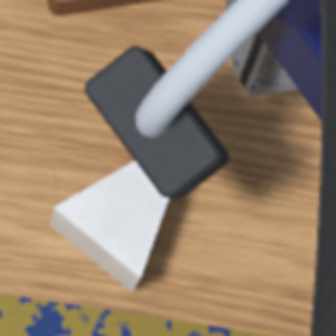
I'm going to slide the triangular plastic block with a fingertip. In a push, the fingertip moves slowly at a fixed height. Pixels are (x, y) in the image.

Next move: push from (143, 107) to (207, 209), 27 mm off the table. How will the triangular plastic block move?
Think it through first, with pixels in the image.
In the image, it goes mostly down.
The center of mass is at (125, 212).
The push's line passes right of the center of mass.
Pushing down, right of the center of mass, turns it clockwise.
Answer: It slides, and turns clockwise by about 55° (seen from above).
